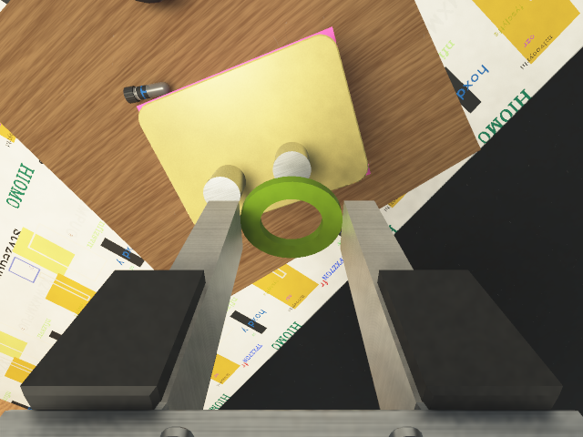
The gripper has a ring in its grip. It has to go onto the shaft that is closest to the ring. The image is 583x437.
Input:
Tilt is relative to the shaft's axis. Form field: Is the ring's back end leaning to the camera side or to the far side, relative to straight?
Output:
The back end leans 16° to the far side.
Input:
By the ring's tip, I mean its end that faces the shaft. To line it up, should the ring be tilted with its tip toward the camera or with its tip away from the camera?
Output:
Tilt it 16° with its tip away from the camera.
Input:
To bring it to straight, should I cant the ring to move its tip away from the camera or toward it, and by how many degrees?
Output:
Tip away from the camera, 16°
